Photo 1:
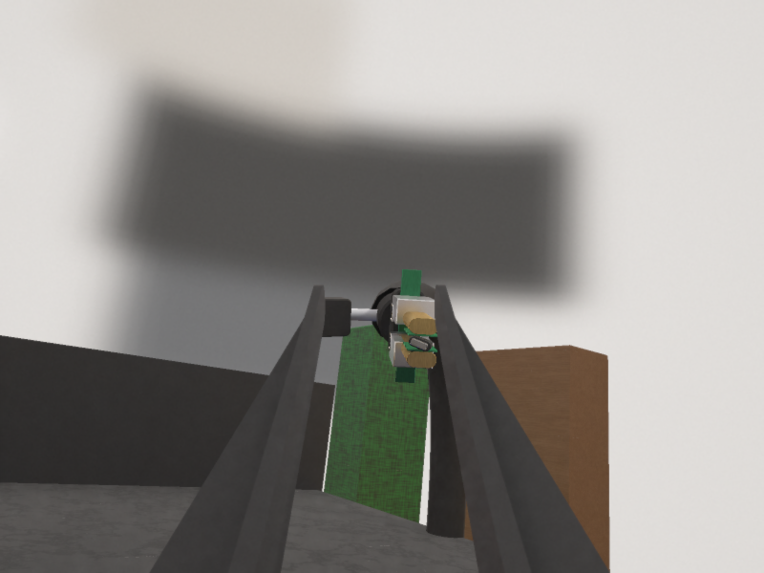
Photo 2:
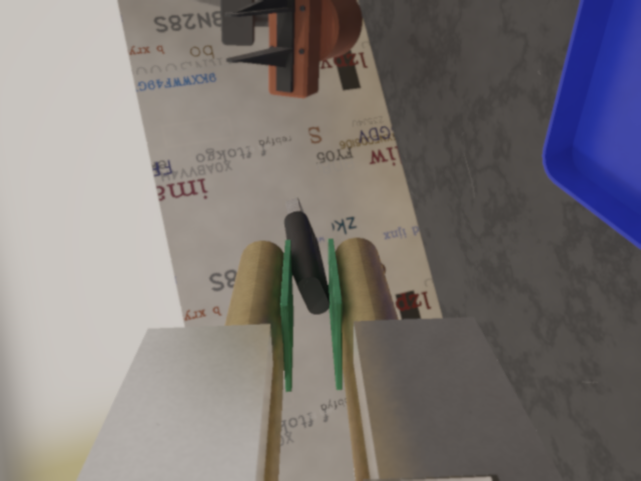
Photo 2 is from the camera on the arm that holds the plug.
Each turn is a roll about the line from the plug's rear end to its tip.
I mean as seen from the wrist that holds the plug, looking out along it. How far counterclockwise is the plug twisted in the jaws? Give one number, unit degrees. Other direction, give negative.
18
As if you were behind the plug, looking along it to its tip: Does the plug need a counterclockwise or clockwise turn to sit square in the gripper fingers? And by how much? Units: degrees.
18° clockwise
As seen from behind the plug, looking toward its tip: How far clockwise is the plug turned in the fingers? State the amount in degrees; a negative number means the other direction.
-18
